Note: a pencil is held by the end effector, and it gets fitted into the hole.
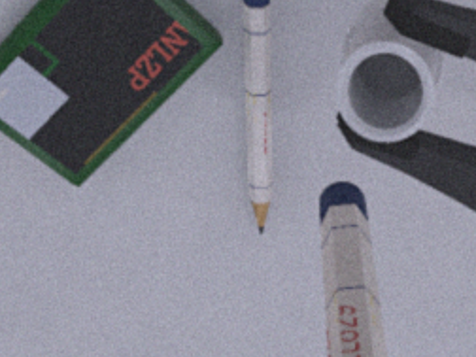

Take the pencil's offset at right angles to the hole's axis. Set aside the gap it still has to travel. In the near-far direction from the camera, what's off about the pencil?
It's too far from the camera.
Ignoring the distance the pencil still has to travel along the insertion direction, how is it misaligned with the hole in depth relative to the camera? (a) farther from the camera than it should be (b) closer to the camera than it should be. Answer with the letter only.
a
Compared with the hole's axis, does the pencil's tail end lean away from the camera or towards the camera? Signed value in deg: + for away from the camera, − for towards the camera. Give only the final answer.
3
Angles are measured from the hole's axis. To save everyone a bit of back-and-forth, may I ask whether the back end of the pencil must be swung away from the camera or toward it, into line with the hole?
Toward
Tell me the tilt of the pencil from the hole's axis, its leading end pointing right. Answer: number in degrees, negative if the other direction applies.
-9
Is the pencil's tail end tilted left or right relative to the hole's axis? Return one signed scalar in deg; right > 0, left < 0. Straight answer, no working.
9
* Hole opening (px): (384,93)
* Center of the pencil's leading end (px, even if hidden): (342,201)
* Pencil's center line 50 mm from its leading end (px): (353,314)
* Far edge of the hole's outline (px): (376,129)
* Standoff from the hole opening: 9 mm
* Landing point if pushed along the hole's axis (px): (345,188)
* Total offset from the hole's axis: 24 mm
